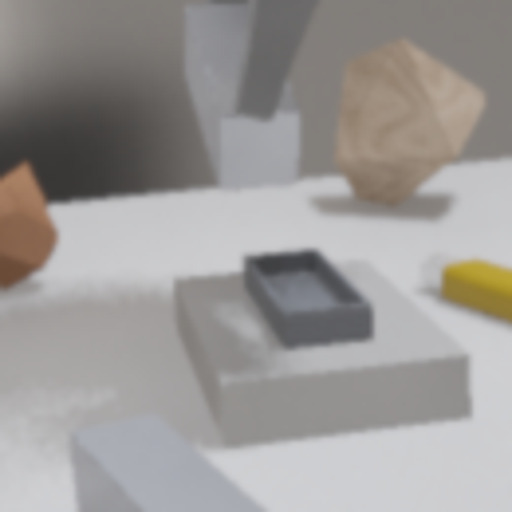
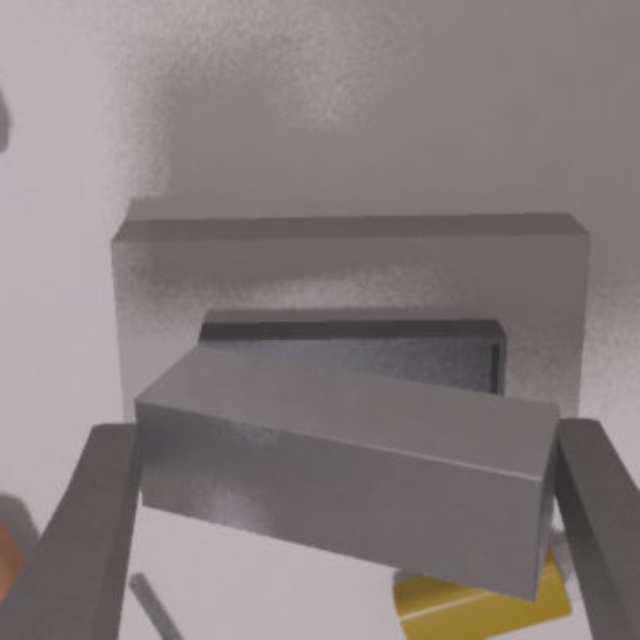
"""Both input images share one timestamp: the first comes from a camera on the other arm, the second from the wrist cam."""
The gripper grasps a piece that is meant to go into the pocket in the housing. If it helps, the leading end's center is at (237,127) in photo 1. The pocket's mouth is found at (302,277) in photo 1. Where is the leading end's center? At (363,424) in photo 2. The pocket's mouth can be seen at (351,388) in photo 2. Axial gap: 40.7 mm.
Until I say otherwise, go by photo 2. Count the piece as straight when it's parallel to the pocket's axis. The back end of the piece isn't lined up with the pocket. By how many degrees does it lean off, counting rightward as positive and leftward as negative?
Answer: -22°

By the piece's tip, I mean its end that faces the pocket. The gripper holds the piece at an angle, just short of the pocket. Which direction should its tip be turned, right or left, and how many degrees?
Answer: Left, 22 degrees

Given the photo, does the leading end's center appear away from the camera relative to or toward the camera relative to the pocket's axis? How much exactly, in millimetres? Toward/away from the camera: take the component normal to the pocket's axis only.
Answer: Toward, 14.5 mm

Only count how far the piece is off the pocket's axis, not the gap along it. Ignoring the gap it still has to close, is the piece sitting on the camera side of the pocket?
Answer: Yes
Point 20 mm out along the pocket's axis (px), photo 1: (298,202)
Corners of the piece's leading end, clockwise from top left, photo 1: (185,75), (253,71), (297,186), (220,192)
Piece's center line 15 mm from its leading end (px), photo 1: (238,73)
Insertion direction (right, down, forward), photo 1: [0.05, 0.96, 0.28]
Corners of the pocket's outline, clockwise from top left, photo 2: (205,348), (499,344), (495,429), (209,432)
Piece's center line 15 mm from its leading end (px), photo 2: (332,475)
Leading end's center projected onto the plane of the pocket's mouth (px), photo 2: (349,323)
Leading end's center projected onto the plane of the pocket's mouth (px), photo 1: (248,283)

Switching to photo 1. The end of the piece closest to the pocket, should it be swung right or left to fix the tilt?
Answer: It should be swung right.

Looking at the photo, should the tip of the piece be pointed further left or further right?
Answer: It should be pointed further right.

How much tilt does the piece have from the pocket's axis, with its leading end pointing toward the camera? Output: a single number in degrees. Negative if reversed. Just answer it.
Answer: -21

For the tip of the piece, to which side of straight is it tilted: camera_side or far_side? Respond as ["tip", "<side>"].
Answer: ["tip", "far_side"]
